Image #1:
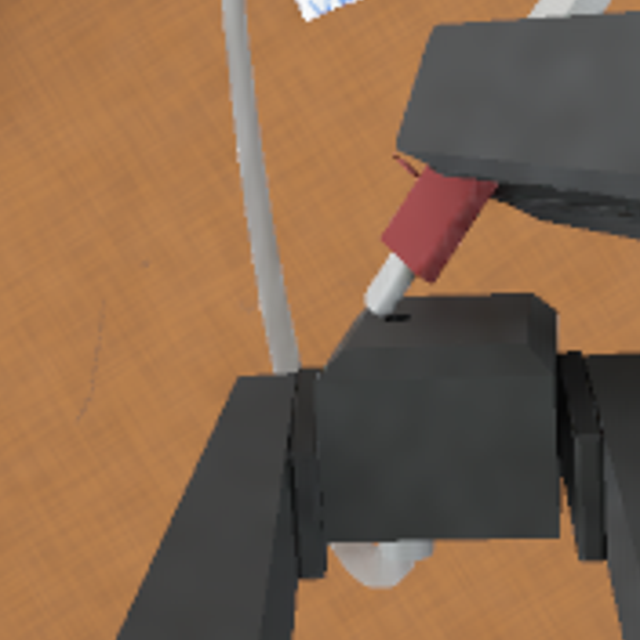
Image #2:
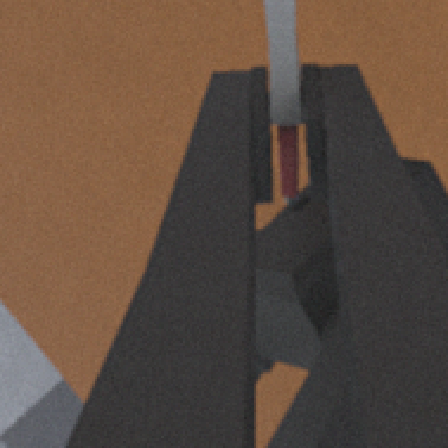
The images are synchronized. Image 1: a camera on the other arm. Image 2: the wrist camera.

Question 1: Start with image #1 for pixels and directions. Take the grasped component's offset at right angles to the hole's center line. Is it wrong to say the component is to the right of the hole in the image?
Yes
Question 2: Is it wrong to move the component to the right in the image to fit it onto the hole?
No
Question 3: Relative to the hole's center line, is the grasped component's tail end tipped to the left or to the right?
Right
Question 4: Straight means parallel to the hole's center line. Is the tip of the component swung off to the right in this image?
No.
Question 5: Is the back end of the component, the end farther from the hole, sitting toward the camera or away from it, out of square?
Toward the camera
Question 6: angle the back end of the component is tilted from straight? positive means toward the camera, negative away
+4°
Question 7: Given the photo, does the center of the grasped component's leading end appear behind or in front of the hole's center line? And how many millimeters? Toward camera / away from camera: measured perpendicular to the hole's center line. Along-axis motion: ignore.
0.4 mm behind
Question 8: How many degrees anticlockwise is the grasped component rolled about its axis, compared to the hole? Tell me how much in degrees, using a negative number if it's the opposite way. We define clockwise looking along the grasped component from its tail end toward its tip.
39
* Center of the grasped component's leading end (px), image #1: (374,309)
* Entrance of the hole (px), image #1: (398,318)
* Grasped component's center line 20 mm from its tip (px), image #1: (492,128)
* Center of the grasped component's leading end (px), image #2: (291,197)
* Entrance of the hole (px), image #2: (302,203)
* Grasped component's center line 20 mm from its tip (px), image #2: (286,109)
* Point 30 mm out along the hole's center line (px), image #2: (206,36)
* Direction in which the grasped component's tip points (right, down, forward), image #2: [0.04, 0.77, 0.63]
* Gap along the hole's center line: 0.8 mm
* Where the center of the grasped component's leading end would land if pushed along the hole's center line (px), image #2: (294,202)
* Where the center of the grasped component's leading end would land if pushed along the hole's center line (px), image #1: (374,318)
